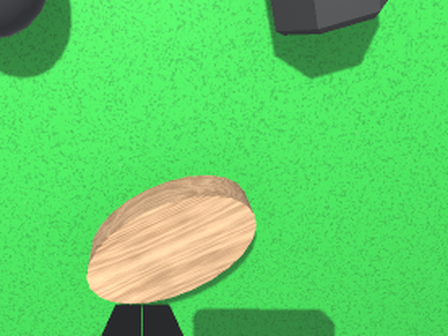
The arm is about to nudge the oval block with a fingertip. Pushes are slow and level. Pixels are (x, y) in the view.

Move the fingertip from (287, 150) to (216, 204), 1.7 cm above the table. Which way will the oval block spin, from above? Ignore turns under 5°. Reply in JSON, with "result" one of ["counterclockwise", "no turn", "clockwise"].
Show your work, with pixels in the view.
In the view, it goes mostly left.
The center of mass is at (168, 239).
The push's line passes through the center of mass.
Pushing left, through the center of mass, slides it with almost no turn.
Answer: {"result": "no turn"}
